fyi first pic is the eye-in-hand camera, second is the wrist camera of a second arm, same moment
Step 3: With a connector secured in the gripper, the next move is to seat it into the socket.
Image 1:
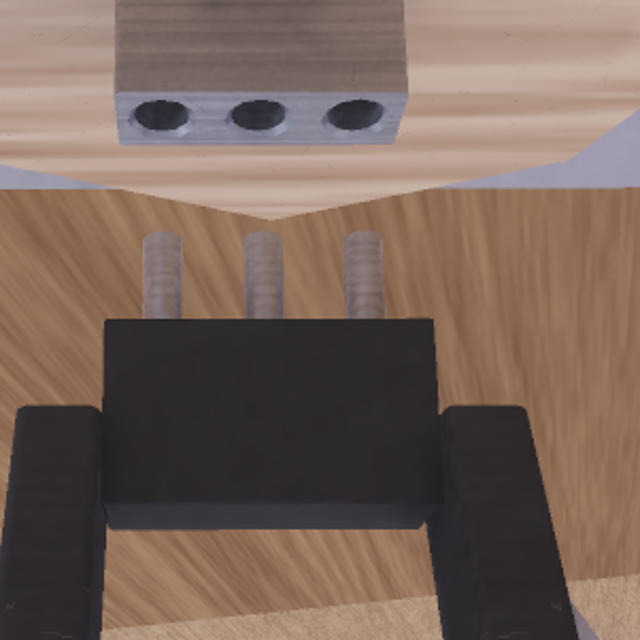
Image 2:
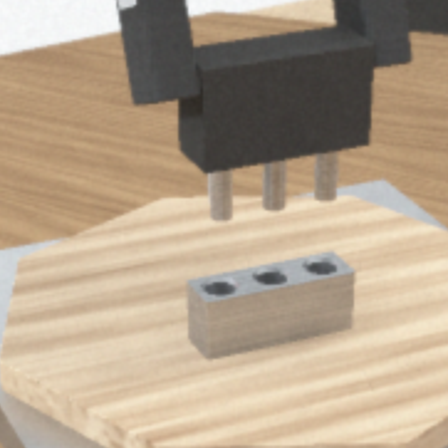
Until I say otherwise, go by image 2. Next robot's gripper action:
It's lined up and straight, so guide it straight in.
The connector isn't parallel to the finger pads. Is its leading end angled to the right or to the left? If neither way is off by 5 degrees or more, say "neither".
neither
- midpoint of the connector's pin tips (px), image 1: [262, 240]
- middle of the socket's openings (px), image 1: [258, 119]
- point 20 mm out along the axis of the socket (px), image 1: [262, 268]
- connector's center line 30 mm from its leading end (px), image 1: [267, 480]
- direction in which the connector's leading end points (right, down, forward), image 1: [0.00, -0.97, 0.24]
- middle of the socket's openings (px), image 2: [271, 276]
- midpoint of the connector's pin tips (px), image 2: [274, 207]
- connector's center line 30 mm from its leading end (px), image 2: [276, 67]
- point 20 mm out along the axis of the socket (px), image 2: [272, 189]
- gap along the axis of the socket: 16.2 mm
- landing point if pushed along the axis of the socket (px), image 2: [273, 276]
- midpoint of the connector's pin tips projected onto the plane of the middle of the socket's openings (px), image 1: [260, 121]
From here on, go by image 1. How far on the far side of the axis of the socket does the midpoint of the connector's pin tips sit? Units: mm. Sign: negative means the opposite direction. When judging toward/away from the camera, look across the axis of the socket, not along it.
0.3
